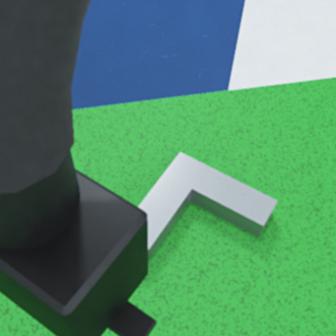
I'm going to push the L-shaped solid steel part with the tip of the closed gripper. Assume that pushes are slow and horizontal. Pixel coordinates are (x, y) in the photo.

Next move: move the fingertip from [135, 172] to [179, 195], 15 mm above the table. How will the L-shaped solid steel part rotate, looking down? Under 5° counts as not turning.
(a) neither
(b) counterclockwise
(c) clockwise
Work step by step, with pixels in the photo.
In the photo, it goes mostly right.
The center of mass is at [191, 203].
The push's line passes through the center of mass.
Pushing right, through the center of mass, slides it with almost no turn.
Answer: a
